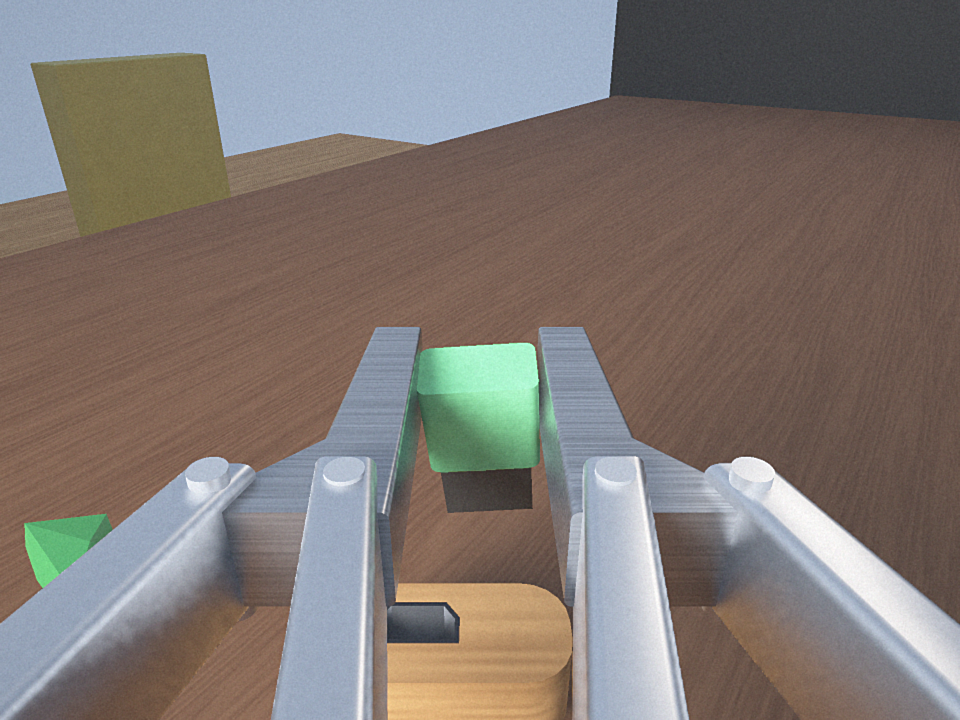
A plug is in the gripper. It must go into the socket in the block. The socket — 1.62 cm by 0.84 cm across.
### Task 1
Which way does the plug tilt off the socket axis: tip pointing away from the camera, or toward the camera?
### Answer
Away

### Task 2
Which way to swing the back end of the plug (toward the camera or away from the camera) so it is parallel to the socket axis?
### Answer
Away

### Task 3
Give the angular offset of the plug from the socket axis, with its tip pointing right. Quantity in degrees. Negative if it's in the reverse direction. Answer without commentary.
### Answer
+5

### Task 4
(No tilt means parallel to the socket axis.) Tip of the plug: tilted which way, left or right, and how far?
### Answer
5° to the right

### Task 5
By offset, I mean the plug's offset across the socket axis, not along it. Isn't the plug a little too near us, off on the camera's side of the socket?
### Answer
No

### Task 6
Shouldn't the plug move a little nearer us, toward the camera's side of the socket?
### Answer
Yes

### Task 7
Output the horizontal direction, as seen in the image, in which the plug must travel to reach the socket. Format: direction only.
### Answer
left

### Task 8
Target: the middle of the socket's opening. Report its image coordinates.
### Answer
(415, 622)

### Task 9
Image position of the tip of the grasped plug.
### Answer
(489, 494)

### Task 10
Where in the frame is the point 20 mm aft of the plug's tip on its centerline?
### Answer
(482, 422)

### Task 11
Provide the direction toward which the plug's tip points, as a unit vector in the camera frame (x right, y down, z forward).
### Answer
[0.07, 0.75, 0.65]

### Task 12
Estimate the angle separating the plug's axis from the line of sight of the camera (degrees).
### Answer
38°

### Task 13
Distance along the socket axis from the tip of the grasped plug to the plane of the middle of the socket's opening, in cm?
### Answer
3.1 cm

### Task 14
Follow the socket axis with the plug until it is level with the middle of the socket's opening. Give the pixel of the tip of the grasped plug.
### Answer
(488, 608)
